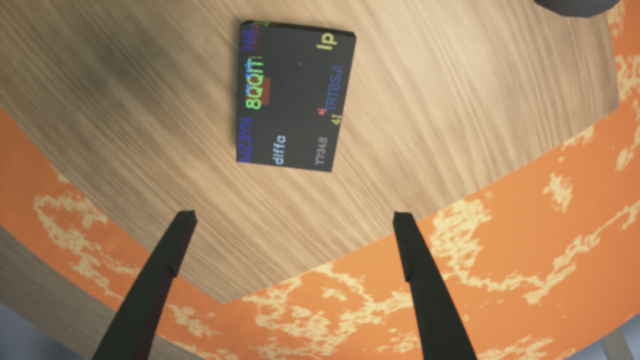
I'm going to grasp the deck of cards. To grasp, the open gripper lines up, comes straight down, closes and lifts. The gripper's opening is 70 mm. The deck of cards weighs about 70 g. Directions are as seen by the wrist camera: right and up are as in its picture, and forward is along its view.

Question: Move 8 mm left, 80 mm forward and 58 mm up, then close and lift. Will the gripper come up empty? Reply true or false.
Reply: false

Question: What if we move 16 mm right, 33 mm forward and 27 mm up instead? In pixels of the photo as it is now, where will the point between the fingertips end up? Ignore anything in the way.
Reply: (333, 149)

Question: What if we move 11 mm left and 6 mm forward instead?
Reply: (262, 215)
